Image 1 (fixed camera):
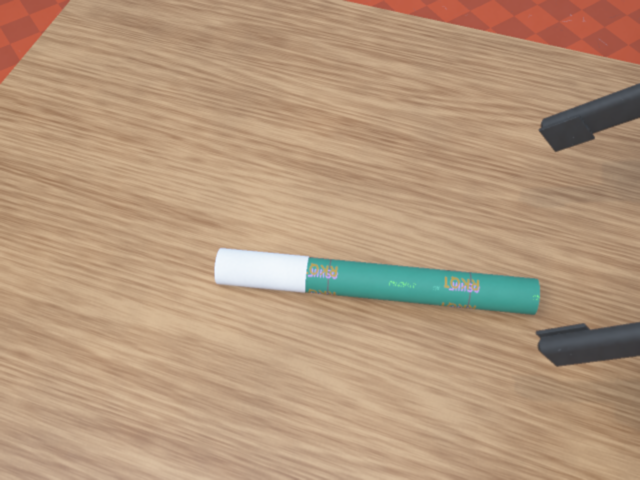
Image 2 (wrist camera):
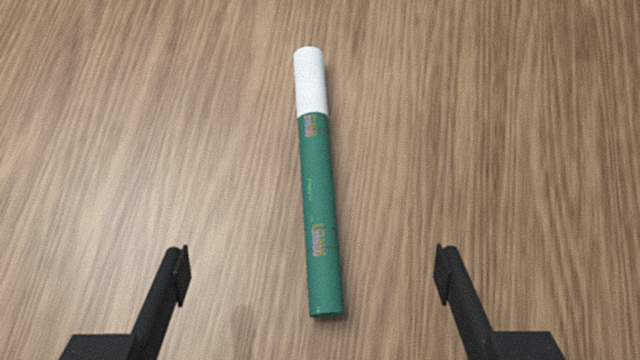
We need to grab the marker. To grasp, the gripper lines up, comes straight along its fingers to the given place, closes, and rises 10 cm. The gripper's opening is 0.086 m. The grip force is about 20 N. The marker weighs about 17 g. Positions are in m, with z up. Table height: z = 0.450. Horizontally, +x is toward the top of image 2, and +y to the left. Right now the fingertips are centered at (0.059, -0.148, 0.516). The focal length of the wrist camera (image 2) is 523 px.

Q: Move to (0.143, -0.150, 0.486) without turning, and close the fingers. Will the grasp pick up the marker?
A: No.
